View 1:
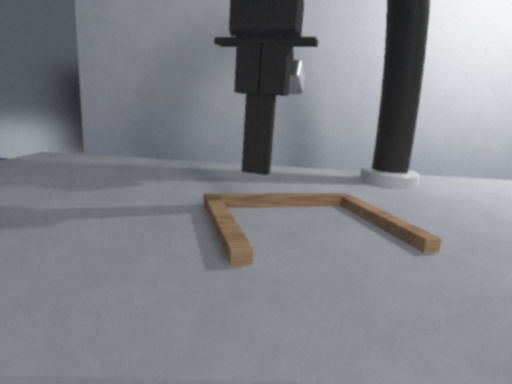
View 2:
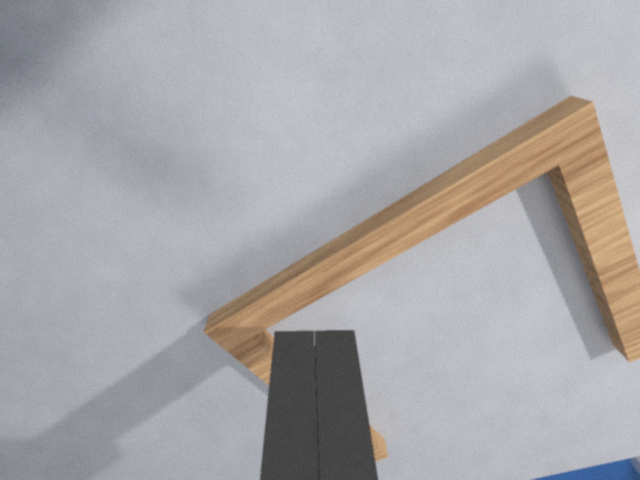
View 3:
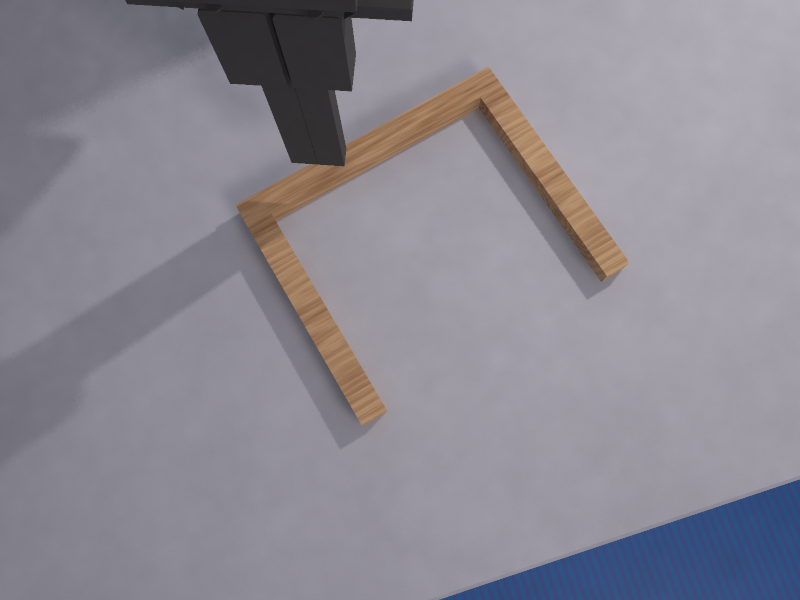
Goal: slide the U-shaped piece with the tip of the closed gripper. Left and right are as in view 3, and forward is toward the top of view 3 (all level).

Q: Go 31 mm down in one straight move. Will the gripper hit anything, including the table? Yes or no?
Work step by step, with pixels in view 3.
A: Path of the gripper's tip: (319, 156) to (326, 181)
Height above the table: 36 mm to 5 mm
After 25 mm, a finger hits the U-shaped piece at (347, 171).
Answer: Yes
